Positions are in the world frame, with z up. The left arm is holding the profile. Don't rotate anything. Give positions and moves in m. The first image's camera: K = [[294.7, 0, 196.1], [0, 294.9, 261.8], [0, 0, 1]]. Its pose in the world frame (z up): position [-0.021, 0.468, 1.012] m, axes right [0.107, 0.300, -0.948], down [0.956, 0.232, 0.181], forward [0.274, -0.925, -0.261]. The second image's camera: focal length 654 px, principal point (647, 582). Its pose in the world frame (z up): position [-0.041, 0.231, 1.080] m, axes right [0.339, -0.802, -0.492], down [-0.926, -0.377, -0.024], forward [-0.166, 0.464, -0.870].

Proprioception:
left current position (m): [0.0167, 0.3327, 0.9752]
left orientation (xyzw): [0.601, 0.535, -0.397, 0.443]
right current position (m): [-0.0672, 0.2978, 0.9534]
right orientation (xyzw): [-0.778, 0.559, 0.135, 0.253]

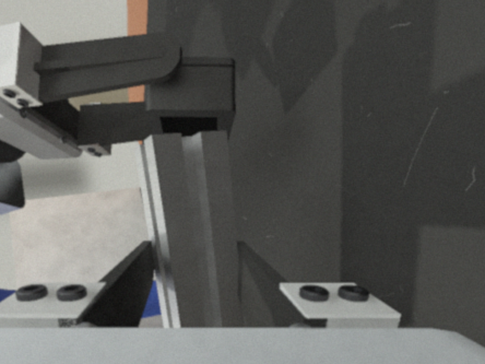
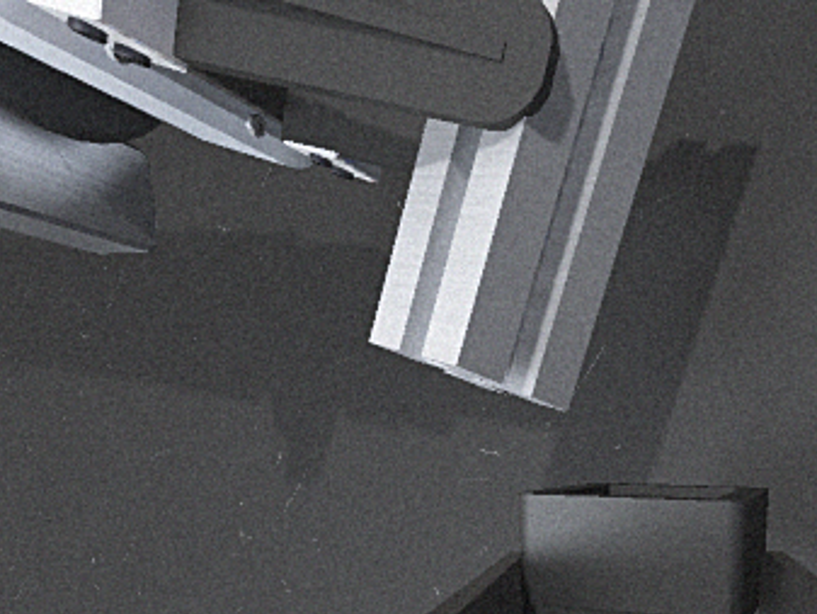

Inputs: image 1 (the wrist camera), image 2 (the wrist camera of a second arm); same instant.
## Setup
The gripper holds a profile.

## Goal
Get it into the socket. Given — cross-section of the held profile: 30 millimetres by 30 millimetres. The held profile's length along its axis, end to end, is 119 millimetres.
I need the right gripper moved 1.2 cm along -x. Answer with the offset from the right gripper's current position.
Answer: [-0.0120, 0.0000, 0.0000]
